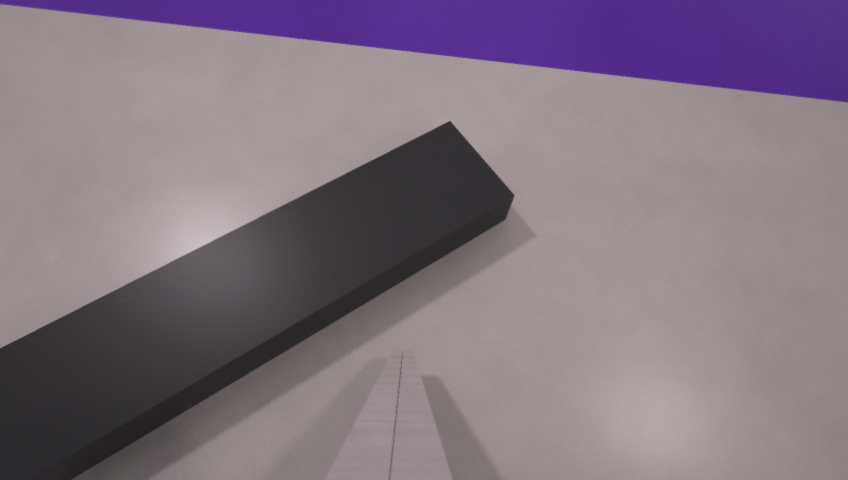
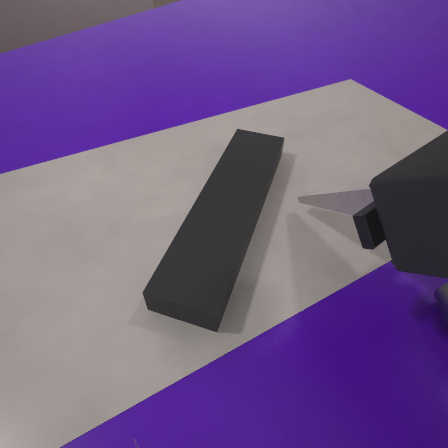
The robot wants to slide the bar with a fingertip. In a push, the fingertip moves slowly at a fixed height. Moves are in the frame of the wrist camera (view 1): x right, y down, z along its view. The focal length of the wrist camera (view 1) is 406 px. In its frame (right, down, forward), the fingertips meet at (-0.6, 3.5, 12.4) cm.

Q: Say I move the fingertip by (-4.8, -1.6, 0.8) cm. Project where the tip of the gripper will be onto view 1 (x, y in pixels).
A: (257, 297)

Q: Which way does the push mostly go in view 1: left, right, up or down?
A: left

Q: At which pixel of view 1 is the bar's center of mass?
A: (280, 279)

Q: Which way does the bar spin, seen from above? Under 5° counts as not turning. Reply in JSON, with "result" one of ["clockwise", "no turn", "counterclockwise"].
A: {"result": "clockwise"}

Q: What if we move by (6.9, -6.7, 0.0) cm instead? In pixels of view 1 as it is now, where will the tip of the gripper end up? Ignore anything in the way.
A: (630, 136)

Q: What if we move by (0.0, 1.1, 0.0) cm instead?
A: (403, 390)

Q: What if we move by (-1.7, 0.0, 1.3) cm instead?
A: (355, 343)
